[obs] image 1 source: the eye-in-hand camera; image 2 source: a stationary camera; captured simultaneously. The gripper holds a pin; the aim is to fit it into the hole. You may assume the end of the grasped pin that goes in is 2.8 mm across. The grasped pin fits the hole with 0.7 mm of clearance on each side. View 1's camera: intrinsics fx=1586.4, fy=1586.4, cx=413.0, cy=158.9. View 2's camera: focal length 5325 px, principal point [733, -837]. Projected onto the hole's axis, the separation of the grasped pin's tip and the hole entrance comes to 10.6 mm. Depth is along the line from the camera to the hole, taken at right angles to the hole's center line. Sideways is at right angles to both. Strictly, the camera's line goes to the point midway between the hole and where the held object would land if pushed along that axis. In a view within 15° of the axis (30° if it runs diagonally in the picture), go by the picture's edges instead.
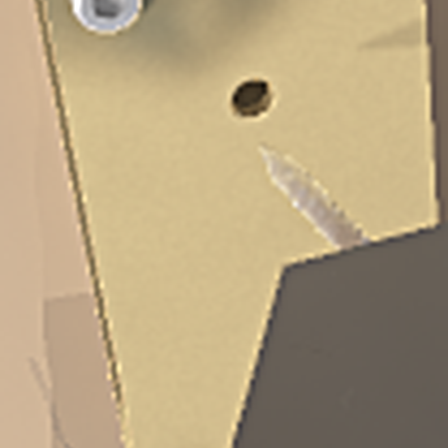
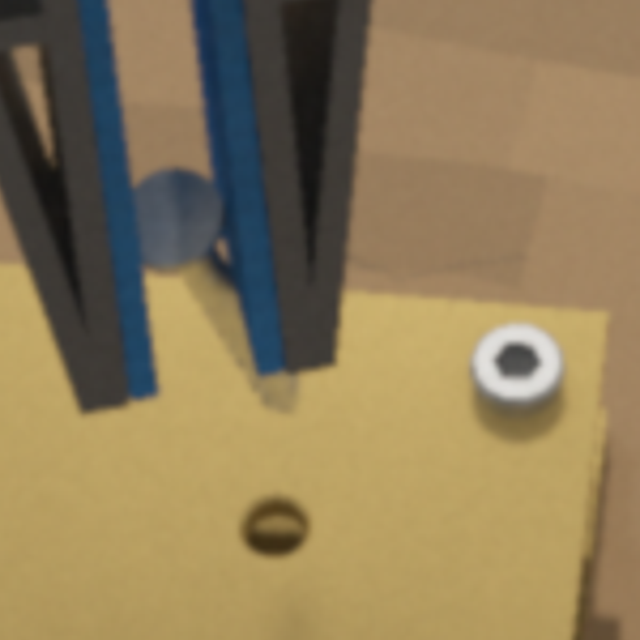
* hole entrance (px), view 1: [253, 100]
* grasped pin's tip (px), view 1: [261, 146]
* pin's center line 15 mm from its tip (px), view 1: [348, 239]
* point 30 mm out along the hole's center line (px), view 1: [348, 267]
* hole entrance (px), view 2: [275, 526]
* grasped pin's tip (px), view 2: [293, 412]
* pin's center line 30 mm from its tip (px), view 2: [188, 245]
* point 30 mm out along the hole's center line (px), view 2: [257, 266]
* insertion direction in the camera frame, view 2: [-0.02, 0.71, 0.71]
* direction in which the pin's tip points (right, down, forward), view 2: [0.14, 0.52, 0.84]
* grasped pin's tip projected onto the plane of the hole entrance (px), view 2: [298, 500]
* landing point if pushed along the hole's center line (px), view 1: [232, 93]
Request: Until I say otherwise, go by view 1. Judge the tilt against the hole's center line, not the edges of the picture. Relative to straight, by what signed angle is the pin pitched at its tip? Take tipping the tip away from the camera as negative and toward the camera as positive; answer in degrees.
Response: +12°
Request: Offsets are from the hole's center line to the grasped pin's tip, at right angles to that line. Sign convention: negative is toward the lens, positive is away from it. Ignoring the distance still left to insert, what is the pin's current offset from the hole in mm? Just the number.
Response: -2
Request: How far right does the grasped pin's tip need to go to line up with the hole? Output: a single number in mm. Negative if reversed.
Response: 2
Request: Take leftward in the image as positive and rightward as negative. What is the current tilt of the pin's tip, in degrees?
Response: 10°
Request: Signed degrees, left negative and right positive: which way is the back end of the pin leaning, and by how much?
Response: +10°
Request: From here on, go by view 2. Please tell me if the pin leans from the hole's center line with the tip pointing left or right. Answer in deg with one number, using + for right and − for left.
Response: 11
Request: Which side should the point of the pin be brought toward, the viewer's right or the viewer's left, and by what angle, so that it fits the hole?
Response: The viewer's left, 11°
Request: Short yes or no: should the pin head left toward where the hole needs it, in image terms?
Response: Yes
